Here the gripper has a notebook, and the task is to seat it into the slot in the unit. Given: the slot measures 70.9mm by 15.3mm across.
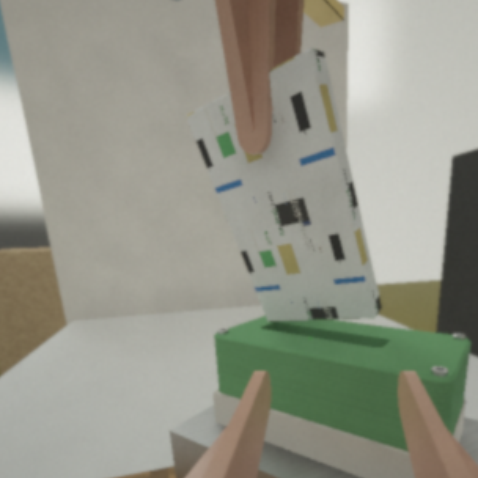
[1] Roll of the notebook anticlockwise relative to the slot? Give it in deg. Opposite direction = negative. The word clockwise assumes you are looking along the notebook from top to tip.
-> 1
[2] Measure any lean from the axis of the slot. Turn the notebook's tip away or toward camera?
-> toward
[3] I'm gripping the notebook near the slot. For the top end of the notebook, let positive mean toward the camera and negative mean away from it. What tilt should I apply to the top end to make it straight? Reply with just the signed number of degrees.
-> -12
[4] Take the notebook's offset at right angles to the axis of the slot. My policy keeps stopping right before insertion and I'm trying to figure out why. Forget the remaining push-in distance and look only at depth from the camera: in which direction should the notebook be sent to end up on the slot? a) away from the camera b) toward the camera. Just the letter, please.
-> b
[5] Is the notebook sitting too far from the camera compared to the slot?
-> Yes
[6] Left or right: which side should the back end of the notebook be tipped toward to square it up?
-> Right
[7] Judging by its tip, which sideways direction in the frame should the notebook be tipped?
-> Left
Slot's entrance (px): (320, 333)
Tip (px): (320, 315)
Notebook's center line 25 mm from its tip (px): (307, 273)
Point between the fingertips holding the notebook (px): (268, 156)
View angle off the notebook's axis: 65°
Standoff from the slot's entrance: 7.4 mm
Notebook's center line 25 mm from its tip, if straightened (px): (320, 268)
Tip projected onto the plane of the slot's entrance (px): (320, 328)
